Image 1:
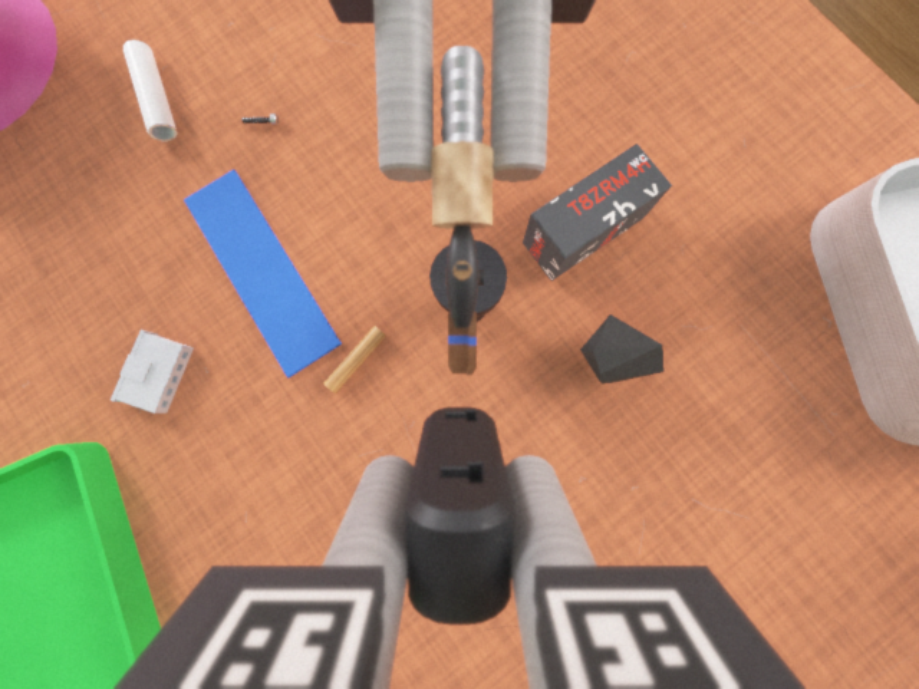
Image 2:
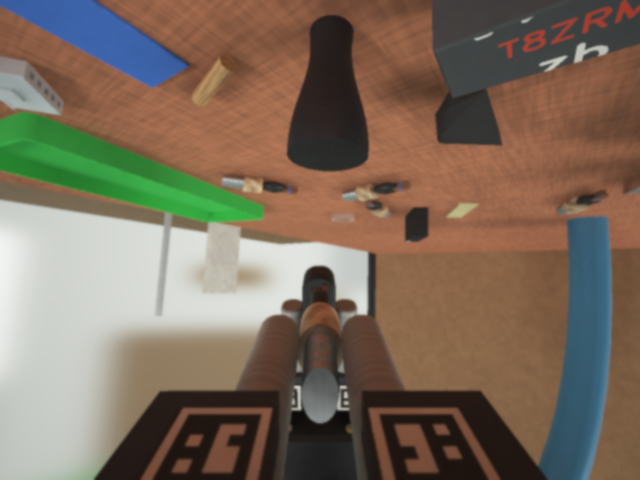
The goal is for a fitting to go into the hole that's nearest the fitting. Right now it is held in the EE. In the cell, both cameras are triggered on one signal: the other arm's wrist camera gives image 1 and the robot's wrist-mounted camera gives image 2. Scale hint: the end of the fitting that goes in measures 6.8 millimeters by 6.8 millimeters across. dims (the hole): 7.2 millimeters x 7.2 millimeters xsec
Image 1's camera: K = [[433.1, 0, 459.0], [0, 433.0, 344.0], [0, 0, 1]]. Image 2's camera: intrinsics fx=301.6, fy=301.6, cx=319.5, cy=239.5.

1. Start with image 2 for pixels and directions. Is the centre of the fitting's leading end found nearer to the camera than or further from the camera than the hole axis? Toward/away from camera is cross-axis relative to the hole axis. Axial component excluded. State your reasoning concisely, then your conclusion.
Image 2: tip at (320, 290), hole at (319, 291)
Image 1: tip at (462, 372), hole at (461, 415)
Let g be the gap along the axis, d the offset away from image 2's camera, and s the offset to the right in image 2
s ≈ 0.2 mm
In image 2 it looks -0.4 mm out along the axis: 0.36 g + 0.93 d = -0.4
In image 1 it looks 10.3 mm out along the axis: 0.94 g - 0.34 d = 10.3
Solving: g = 9.5 mm, d = -4.1 mm
Answer: Nearer
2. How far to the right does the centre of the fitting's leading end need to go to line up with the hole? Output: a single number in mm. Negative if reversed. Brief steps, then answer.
Tip at (320, 290), hole at (319, 291)
Gap along the axis ≈ 9.5 mm
Pushed straight in, it lands at (320, 283)
Its miss has a component of 0.4 px to the right
Scale that way ≈ 2.01 px/mm
Offset = 0.4 / 2.01 = 0.2 mm
Answer: -0.2
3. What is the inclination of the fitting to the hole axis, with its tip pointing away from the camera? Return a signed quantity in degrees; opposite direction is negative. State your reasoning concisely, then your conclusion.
Tip at (320, 290)
50 mm back along its center line: (320, 350)
If it were straight, that would be at (320, 350)
The difference has a component of 0.0 px further from the camera
At about 2.99 px/mm, that's 0.0 / 2.99 = 0.0 mm
Its back end leans asin(0.0 / 50) = 0° that way
Answer: 0
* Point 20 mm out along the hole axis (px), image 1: (461, 333)
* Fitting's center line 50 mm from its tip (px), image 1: (462, 157)
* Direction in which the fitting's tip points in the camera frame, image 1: [0.00, 0.98, 0.18]
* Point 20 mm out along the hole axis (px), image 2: (319, 308)
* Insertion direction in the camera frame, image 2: [0.00, -0.20, 0.98]
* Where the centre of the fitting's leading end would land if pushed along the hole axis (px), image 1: (462, 409)
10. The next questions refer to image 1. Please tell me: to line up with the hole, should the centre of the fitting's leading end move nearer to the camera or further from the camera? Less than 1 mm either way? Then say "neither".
Nearer
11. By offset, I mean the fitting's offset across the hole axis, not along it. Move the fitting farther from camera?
No
